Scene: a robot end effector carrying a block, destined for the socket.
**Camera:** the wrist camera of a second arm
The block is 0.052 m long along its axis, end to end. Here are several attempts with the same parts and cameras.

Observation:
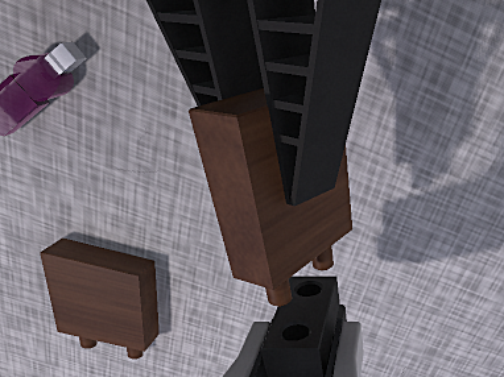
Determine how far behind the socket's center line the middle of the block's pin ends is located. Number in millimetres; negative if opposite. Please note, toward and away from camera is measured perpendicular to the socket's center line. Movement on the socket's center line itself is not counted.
5.6

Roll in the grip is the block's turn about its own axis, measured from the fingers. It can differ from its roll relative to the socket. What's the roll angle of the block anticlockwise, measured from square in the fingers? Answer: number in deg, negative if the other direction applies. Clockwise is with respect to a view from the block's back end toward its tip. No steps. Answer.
9

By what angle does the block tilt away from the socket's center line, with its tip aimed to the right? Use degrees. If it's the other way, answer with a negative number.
0

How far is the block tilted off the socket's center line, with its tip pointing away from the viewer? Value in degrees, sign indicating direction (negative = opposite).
0

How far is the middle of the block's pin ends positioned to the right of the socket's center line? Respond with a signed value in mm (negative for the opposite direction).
1.4

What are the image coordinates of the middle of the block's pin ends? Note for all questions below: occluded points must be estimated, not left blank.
[303, 282]

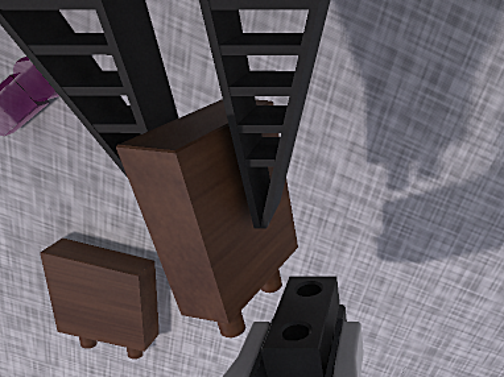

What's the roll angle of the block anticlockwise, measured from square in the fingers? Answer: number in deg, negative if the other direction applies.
-15

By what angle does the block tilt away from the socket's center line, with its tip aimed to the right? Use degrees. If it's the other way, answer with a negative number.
0

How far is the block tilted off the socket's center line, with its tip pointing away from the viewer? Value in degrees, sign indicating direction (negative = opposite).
2

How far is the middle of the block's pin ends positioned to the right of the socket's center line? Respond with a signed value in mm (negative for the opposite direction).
-13.5

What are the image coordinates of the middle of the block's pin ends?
[253, 308]

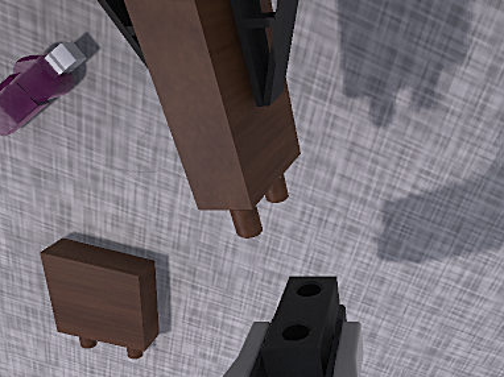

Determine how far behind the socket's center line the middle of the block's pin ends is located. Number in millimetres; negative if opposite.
10.1

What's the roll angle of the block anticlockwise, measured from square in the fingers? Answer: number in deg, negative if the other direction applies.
-6

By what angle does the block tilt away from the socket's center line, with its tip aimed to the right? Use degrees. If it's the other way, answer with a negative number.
3

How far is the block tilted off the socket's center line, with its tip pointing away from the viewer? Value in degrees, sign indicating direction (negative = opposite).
0

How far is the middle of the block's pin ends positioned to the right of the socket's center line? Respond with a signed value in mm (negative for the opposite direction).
-5.6

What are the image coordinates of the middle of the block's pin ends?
[265, 215]
